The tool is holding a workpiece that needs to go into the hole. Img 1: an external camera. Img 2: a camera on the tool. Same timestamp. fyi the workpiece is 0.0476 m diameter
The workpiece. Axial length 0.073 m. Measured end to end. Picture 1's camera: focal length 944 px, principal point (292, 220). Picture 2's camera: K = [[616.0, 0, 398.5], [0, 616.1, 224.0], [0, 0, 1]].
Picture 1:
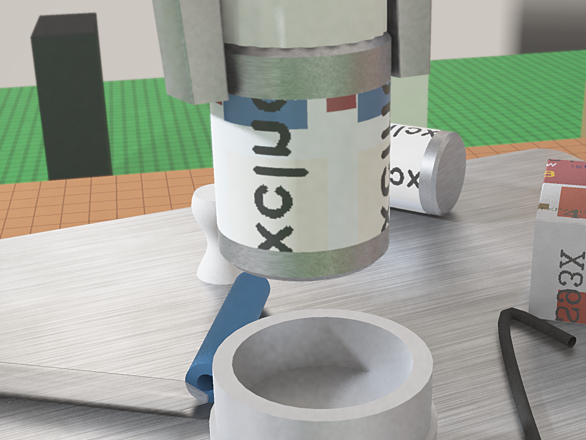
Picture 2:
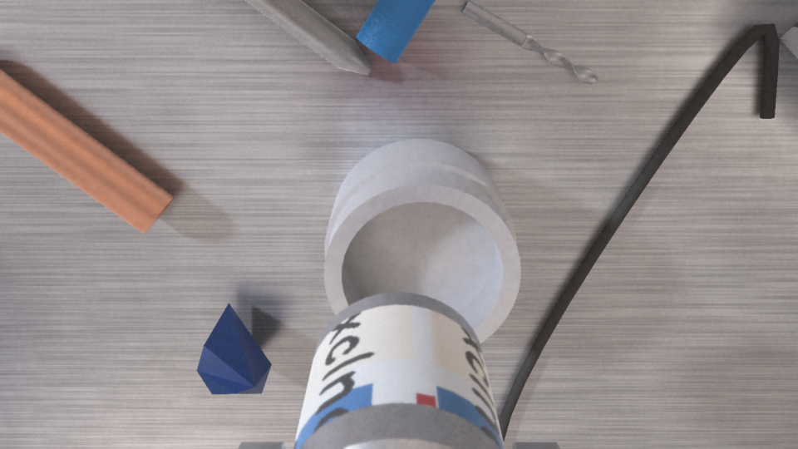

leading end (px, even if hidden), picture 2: (398, 363)
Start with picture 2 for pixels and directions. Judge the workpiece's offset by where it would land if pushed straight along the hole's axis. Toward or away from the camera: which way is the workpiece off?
Away from the camera
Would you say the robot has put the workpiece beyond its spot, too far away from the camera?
Yes
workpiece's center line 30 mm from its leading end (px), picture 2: (398, 435)
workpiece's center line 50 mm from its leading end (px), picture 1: (299, 72)
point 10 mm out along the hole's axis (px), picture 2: (423, 291)
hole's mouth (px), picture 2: (422, 278)
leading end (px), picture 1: (304, 248)
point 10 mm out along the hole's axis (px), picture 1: (321, 329)
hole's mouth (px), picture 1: (322, 358)
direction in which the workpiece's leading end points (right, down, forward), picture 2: [0.00, -0.36, 0.93]
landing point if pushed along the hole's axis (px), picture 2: (398, 294)
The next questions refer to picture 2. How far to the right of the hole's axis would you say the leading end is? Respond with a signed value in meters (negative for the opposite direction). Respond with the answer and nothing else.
-0.0083
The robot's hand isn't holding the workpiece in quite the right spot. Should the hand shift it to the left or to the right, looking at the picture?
It should shift it to the right.
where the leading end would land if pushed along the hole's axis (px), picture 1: (306, 374)
